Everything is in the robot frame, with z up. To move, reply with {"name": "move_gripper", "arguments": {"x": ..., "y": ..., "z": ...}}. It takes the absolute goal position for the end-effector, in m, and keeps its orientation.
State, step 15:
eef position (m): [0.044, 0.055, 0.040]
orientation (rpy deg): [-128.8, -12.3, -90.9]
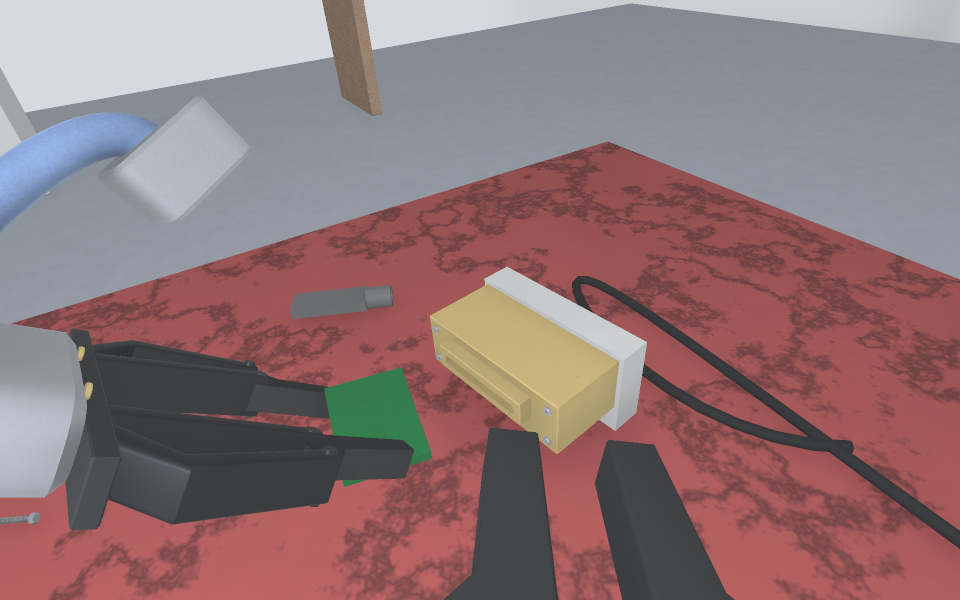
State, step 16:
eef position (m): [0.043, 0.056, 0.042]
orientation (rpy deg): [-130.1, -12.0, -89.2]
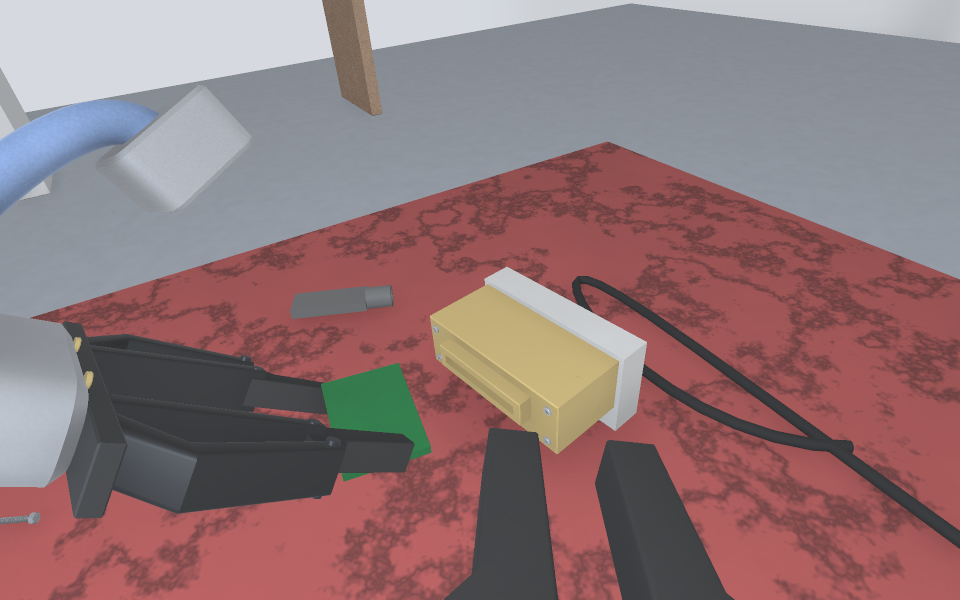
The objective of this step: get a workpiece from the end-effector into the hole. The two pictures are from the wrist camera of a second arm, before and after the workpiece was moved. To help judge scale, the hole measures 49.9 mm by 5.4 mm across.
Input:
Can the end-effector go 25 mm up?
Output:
{"name": "move_gripper", "arguments": {"x": 0.043, "y": 0.056, "z": 0.067}}
